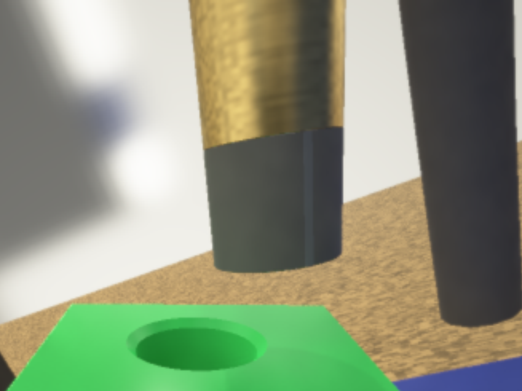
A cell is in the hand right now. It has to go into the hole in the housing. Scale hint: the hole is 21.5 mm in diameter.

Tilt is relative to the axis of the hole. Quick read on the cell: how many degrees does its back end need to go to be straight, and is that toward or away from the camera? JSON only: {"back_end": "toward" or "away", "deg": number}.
{"back_end": "toward", "deg": 2}
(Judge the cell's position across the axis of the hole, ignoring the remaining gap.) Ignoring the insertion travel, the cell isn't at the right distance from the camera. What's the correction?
Bring it closer to the camera.
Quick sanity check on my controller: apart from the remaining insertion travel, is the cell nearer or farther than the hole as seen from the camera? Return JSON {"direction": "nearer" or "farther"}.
{"direction": "farther"}
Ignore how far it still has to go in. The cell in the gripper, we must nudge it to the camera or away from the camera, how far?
To the camera, 5.4 mm.
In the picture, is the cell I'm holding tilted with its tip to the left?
No
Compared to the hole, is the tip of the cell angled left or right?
Right.
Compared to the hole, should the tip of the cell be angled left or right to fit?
Left.
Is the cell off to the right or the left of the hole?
It's off to the right.
